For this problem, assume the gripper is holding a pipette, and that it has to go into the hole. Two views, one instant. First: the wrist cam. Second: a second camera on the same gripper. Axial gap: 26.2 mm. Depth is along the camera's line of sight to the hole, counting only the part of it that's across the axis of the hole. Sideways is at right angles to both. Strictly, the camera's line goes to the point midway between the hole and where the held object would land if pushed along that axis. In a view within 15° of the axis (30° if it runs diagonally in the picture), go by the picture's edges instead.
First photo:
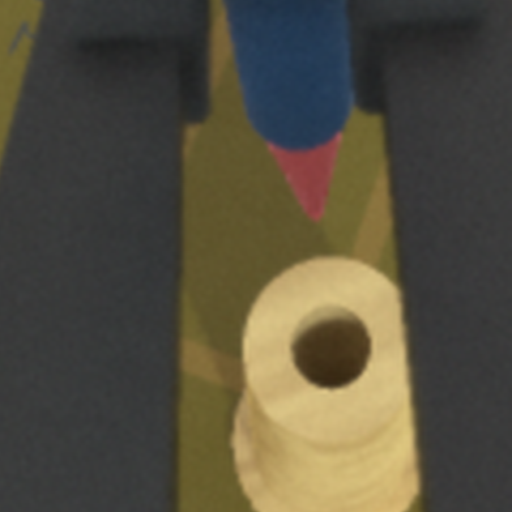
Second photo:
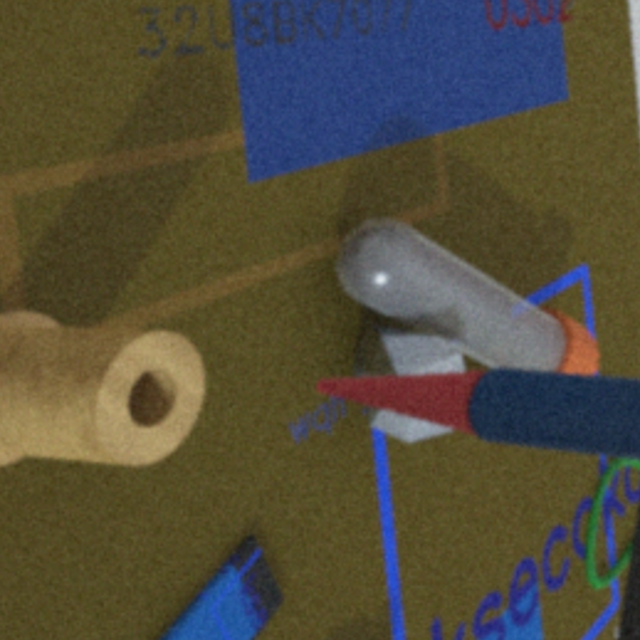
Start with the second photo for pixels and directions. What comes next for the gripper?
Swing the pipette's rear end 5° away from the viewer, pivoting on its tip. Shift the pipette 3 mm toward the bottom of the picture and 1 mm toward the viewer. Then guide it straight in.

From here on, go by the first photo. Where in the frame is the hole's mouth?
(331, 346)

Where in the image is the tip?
(315, 211)

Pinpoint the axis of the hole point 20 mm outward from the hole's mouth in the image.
(331, 266)

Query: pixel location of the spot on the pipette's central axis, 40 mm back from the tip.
(289, 26)

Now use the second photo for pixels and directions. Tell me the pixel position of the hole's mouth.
(153, 397)

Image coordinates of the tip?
(320, 385)

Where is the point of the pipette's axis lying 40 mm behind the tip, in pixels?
(591, 413)

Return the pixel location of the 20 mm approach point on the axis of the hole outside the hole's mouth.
(273, 404)

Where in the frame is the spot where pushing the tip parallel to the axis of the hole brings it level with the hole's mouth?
(162, 376)

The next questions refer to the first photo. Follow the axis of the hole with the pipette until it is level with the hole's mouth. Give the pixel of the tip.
(316, 321)

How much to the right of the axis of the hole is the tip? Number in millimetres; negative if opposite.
-1

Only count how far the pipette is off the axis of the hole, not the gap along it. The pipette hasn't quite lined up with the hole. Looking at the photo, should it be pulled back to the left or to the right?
It should be pulled back to the right.
